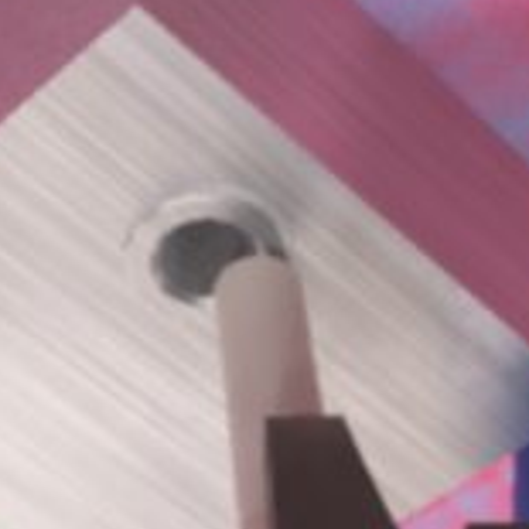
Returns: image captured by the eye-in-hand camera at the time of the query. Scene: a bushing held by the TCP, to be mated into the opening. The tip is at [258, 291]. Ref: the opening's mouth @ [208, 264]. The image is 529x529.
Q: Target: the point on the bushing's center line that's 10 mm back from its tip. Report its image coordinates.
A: [269, 369]

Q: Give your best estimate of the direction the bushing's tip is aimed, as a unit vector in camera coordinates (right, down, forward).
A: [0.00, -0.58, 0.82]

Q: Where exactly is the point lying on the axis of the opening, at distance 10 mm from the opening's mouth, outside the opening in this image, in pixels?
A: [206, 342]

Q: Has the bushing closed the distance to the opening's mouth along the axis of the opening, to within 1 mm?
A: no

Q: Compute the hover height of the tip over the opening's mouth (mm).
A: 3.5

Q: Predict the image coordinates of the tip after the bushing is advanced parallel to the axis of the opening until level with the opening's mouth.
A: [257, 265]

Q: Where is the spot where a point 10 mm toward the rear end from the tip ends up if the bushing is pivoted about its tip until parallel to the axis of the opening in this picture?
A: [258, 373]

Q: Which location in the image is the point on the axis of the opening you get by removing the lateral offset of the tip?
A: [207, 290]

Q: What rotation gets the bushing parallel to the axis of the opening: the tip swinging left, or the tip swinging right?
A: right

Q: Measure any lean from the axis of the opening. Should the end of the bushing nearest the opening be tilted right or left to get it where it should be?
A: right

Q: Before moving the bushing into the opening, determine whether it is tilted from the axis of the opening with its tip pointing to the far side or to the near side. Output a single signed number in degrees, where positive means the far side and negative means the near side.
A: 2

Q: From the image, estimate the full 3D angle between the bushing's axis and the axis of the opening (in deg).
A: 5
